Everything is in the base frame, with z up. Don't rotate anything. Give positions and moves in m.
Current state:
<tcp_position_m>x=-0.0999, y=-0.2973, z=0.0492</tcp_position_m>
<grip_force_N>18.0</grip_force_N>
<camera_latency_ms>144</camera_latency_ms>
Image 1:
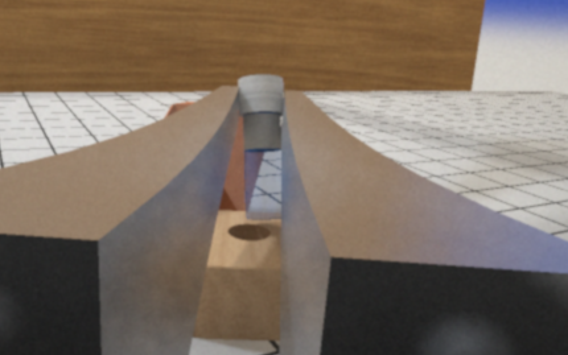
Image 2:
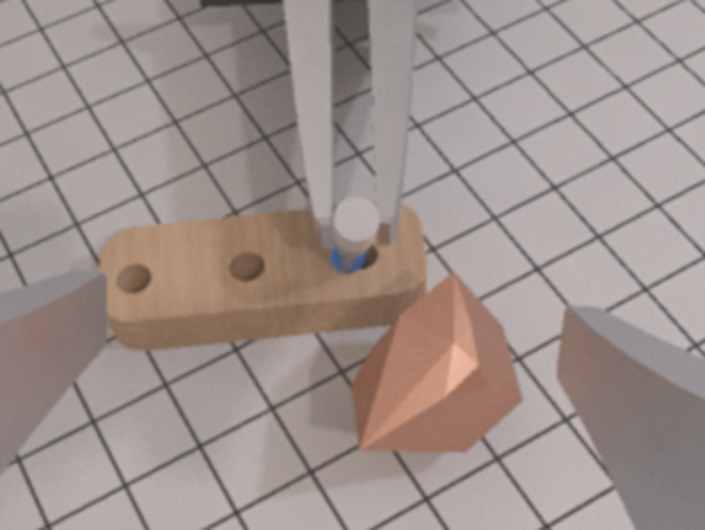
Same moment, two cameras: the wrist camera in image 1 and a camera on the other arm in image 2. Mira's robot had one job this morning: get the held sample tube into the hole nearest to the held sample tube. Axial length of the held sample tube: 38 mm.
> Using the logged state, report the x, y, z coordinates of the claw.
x=-0.0999, y=-0.2973, z=0.0492
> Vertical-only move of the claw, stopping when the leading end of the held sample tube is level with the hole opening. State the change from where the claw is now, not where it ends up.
x=0.0000, y=0.0000, z=-0.0027
